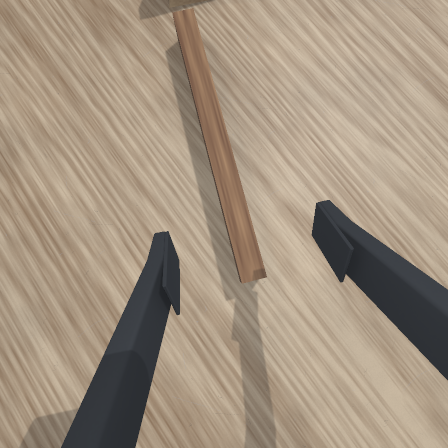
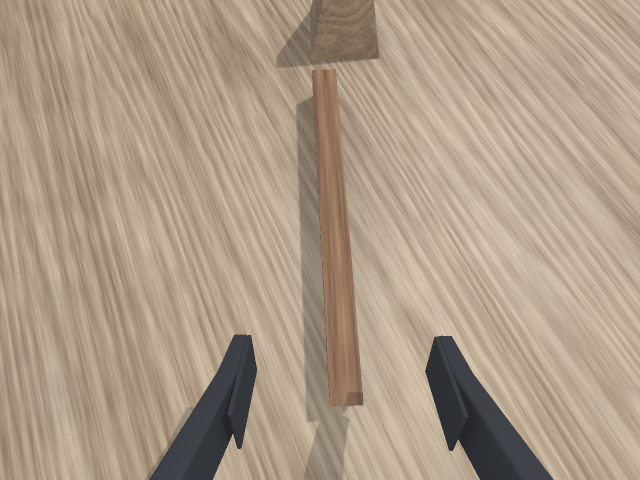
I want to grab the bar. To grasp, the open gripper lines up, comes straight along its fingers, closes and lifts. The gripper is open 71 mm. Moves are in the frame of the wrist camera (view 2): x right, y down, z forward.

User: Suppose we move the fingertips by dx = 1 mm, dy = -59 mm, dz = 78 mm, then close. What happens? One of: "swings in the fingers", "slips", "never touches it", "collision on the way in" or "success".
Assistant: success
